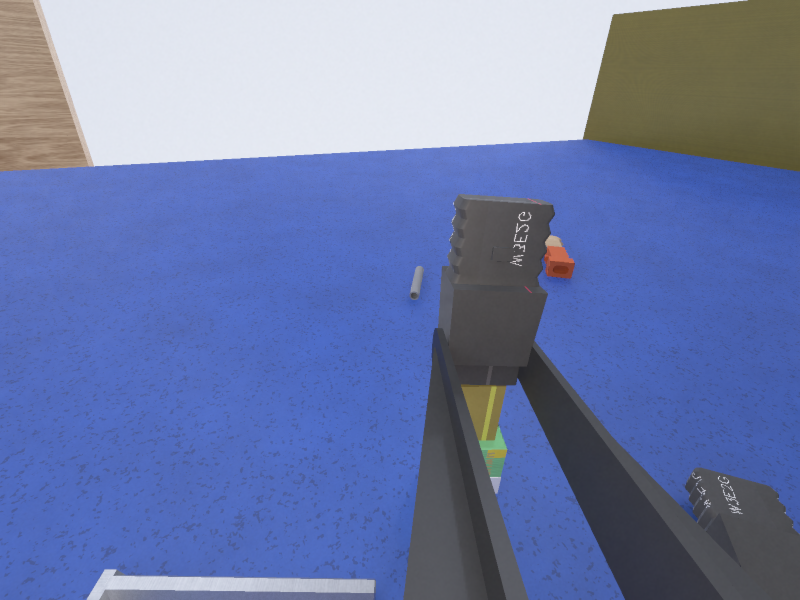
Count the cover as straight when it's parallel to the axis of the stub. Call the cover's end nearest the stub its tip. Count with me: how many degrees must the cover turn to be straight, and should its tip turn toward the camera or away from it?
7 degrees, away from the camera.

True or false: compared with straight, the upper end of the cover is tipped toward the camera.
False

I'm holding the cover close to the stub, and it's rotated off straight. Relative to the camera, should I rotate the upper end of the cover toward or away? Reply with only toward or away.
toward

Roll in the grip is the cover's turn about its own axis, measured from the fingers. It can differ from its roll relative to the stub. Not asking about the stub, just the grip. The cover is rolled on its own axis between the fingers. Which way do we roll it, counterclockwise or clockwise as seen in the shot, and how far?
Clockwise, 2°
